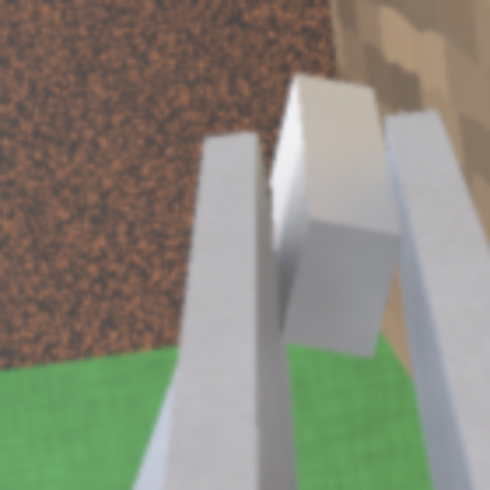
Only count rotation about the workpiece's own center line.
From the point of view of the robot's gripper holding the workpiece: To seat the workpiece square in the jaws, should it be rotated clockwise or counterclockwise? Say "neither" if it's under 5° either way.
counterclockwise

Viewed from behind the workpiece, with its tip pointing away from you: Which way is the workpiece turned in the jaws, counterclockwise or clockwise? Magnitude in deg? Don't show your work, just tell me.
clockwise, 19°

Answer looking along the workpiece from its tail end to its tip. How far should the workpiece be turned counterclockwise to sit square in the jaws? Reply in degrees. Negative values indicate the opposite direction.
19
